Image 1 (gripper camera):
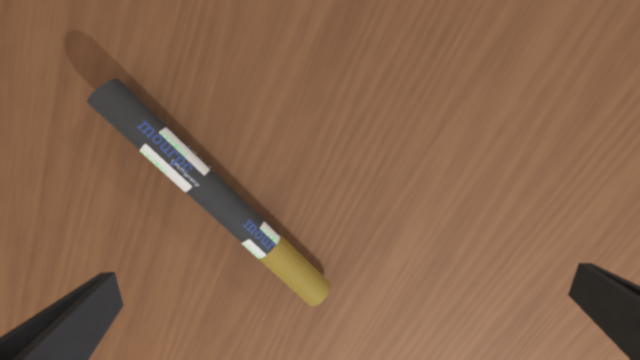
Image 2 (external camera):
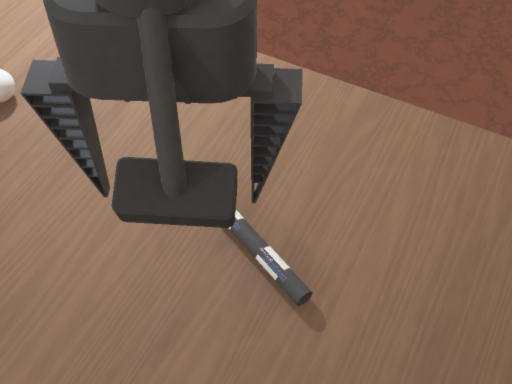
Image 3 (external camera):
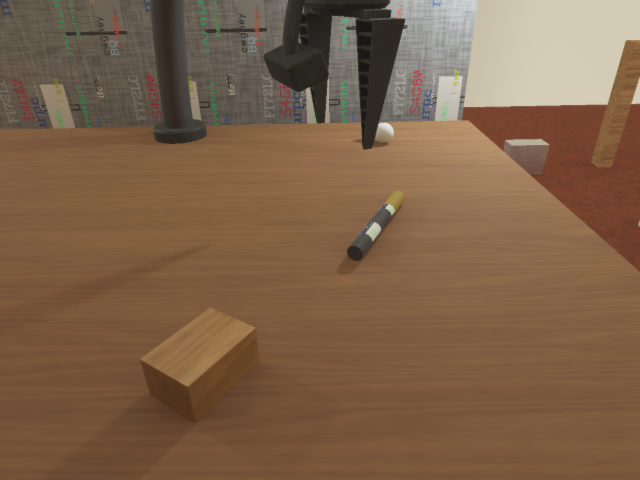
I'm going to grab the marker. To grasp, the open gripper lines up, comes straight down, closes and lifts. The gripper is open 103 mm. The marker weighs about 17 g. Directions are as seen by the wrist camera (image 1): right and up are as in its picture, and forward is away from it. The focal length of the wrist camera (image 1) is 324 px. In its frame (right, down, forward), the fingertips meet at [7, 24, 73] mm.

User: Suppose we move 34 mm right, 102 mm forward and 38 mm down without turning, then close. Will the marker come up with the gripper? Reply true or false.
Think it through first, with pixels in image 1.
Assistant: Open fingertips: [301, 296] and [489, 291]
Their height above the table: 11 mm
Way in: a finger hits the marker at [300, 293].
Answer: false

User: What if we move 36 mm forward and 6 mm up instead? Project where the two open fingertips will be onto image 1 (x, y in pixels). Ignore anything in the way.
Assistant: [186, 233] and [492, 228]

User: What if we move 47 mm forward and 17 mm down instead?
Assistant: [199, 292] and [475, 285]

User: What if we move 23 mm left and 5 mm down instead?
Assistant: [16, 310] and [476, 299]

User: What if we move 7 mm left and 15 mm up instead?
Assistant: [85, 222] and [541, 215]
